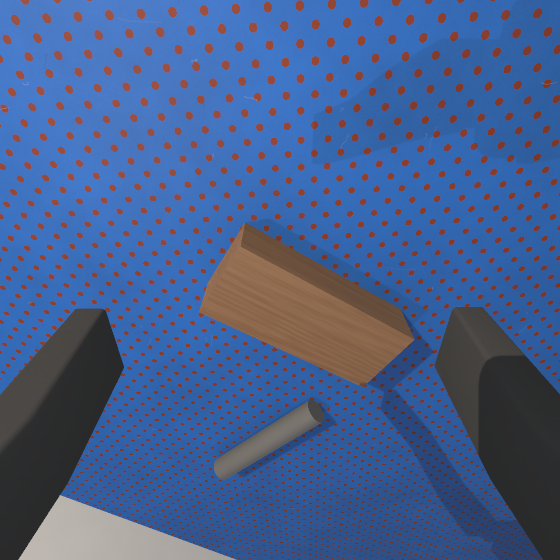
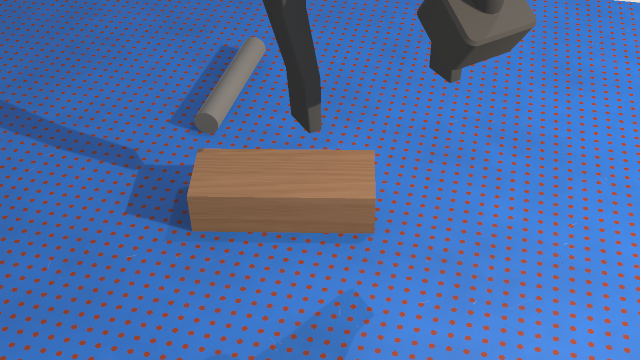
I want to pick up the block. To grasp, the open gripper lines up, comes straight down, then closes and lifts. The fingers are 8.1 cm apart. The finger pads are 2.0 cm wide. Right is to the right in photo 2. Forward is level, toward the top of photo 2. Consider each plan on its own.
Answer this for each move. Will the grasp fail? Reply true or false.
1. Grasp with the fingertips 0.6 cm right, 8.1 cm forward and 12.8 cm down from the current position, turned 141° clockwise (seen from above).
true
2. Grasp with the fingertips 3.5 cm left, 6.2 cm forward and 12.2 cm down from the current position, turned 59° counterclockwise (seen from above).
false
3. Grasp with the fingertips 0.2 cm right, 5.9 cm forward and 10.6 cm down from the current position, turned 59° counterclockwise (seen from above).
false
